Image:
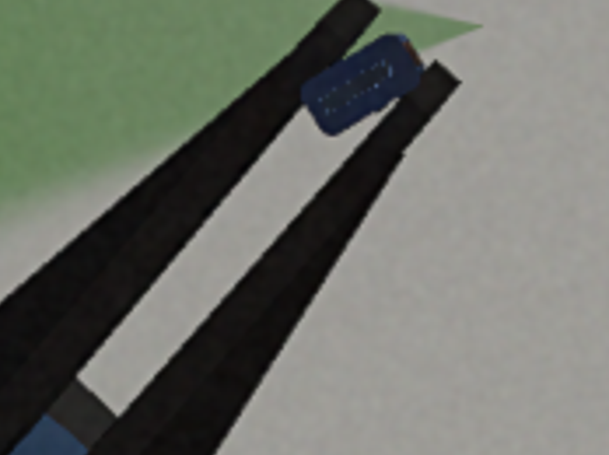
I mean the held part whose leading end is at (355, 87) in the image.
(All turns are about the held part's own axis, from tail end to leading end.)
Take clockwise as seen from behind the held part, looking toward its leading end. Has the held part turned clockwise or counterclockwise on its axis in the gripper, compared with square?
Counterclockwise
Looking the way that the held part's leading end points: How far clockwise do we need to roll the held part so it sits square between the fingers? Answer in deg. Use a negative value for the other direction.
16.8
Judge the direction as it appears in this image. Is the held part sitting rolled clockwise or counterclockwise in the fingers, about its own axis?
Clockwise
